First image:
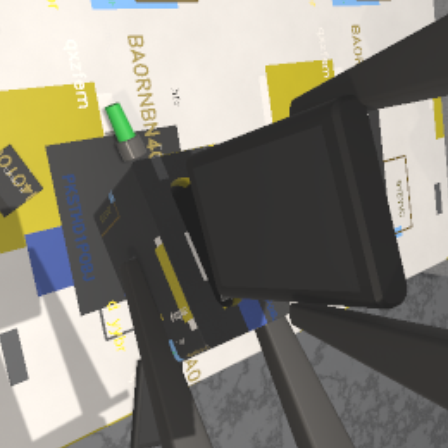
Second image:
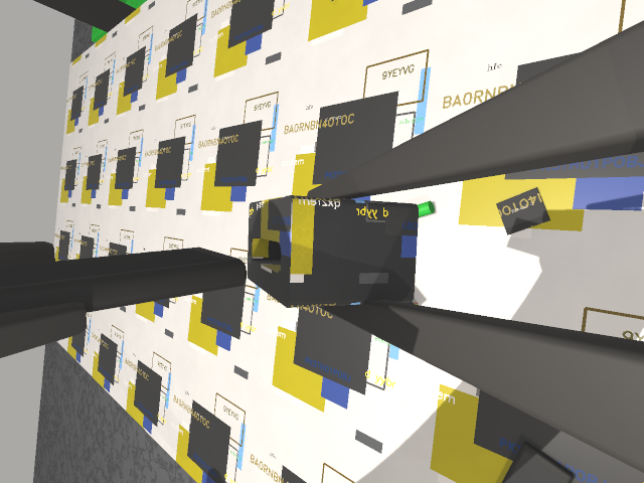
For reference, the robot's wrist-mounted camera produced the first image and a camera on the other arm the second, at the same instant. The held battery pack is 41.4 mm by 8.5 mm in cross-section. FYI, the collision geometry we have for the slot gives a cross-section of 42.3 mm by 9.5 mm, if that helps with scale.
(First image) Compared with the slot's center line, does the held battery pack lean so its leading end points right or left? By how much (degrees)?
left, 2.5°

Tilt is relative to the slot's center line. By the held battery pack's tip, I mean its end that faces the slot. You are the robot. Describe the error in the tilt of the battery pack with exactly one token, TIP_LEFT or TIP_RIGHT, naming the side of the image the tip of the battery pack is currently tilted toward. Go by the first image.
TIP_LEFT

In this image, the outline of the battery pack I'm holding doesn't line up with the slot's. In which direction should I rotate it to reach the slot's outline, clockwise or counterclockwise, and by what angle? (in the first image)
Counterclockwise, 2.3°.

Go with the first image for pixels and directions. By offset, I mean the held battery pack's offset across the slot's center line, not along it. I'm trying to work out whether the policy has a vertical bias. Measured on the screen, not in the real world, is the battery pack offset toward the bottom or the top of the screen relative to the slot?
Bottom

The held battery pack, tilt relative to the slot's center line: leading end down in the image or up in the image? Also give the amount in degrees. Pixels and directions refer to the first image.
up, 15.7°

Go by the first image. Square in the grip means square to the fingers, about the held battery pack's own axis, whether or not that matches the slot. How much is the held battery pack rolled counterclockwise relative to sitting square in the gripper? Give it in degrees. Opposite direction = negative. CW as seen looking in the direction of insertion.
13.2
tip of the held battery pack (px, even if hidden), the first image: (213, 225)
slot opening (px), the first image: (206, 241)
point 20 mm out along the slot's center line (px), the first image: (235, 218)
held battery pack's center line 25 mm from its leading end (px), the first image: (255, 219)
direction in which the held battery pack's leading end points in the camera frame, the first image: [-0.56, 0.07, 0.83]
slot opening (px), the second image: (264, 252)
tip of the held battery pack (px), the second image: (220, 264)
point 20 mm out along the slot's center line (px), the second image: (205, 252)
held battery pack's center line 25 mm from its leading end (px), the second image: (141, 274)
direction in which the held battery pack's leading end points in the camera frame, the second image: [0.80, -0.10, 0.59]
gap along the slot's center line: 14.7 mm
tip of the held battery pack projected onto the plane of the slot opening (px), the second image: (263, 264)
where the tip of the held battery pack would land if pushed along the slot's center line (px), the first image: (193, 241)

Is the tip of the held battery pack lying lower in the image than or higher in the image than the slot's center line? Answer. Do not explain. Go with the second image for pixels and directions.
lower
